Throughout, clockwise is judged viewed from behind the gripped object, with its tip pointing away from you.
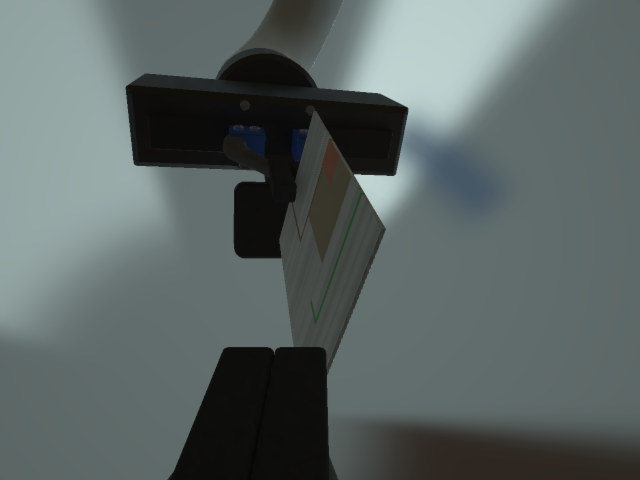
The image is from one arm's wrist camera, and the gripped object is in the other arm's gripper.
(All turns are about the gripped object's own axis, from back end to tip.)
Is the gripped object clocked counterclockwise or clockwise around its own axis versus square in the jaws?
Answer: Counterclockwise
